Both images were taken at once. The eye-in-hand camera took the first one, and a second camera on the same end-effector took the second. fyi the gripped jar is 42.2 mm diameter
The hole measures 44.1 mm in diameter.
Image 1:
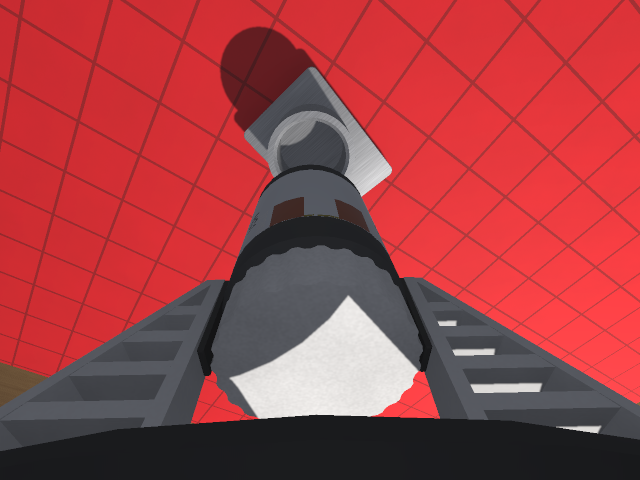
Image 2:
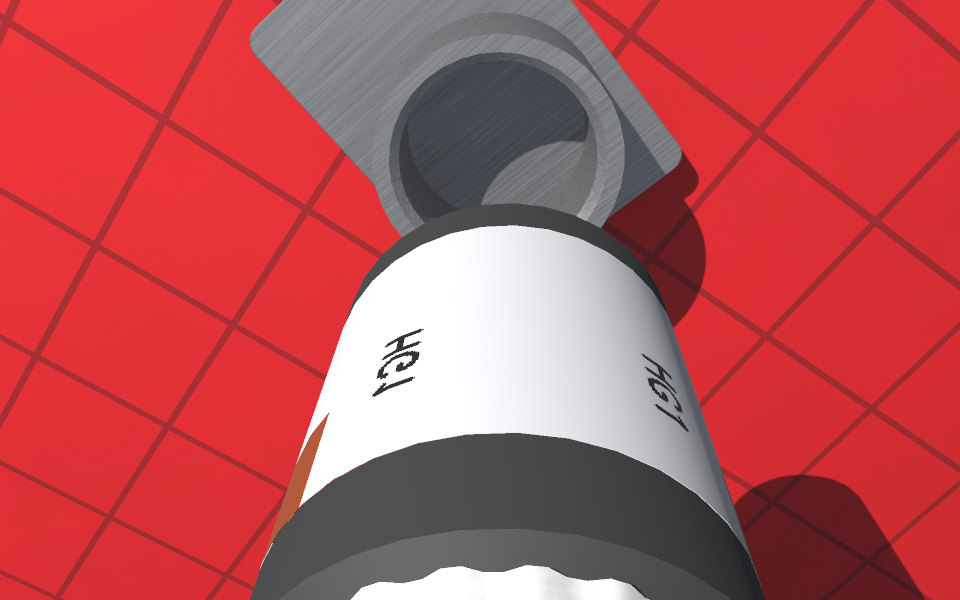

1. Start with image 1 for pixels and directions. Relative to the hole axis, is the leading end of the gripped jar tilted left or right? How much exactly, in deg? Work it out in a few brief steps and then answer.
Leading end at (310, 216)
50 mm back along its center line: (314, 295)
If it were straight, that would be at (310, 300)
The difference has a component of 4.5 px right
At about 3.92 px/mm, that's 4.5 / 3.92 = 1.1 mm
Its back end leans asin(1.1 / 50) = 1° that way, so its leading end points left
=> left, 1°

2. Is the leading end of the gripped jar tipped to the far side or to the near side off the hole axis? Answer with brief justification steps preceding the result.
If it were straight, the gripped jar would be seen about 26° from end-on
It's seen about 24° from end-on
Its back end leans 26 - 24 = 2° to the near side, so its leading end points to the far side
=> far side

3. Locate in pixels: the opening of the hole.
(311, 157)

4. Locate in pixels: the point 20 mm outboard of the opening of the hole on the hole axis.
(311, 167)

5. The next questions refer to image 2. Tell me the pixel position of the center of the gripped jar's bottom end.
(507, 348)

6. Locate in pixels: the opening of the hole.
(498, 164)

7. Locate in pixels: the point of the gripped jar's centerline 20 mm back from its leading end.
(507, 438)

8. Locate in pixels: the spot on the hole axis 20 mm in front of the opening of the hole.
(499, 193)

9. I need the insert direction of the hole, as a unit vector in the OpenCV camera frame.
[0.01, -0.44, 0.90]

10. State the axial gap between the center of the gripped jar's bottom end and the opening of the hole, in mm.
85.2 mm

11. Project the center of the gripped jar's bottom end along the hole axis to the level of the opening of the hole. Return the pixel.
(498, 164)

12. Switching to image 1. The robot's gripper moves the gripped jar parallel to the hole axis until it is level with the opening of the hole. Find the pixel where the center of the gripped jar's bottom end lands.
(311, 158)
